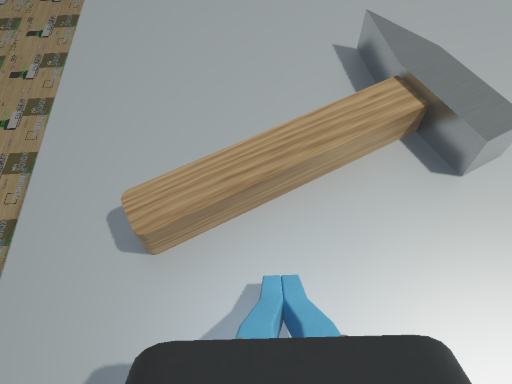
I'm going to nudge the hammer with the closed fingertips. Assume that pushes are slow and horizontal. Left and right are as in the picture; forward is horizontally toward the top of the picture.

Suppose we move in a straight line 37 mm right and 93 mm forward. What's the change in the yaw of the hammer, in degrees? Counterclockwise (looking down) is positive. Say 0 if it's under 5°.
-16

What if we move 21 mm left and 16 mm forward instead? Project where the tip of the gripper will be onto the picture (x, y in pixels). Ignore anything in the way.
(237, 256)
